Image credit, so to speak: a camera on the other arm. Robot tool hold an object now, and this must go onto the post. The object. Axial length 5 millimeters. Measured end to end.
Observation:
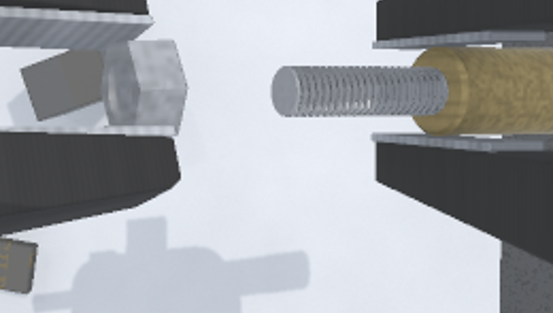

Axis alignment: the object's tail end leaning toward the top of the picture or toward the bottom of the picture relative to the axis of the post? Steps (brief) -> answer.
Leading end at [166, 87]
10 mm back along its center line: [73, 92]
If it were straight, that would be at [74, 87]
The difference has a component of 5.1 px toward the bottom of the picture
At about 10.17 px/mm, that's 5.1 / 10.17 = 0.5 mm
Its tail end leans asin(0.5 / 10) = 3° that way, so its leading end points toward the top of the picture
So: down
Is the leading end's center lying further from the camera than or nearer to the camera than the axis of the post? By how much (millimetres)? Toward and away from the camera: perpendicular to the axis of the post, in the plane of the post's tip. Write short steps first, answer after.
Leading end at [166, 87], post at [283, 91]
Gap along the axis ≈ 18.0 mm
Pushed straight on, it lands at [316, 87]
Its miss has a component of 32.3 px nearer to the camera
Scale that way ≈ 5.13 px/mm
Offset = 32.3 / 5.13 = 6.3 mm
So: 6.3 mm nearer
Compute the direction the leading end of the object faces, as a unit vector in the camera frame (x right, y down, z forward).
[0.95, -0.06, 0.30]
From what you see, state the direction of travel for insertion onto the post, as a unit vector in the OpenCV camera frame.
[0.94, -0.01, 0.34]
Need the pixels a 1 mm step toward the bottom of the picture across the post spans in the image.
8.8
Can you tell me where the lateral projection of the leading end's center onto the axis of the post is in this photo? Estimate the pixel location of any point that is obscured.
[140, 91]
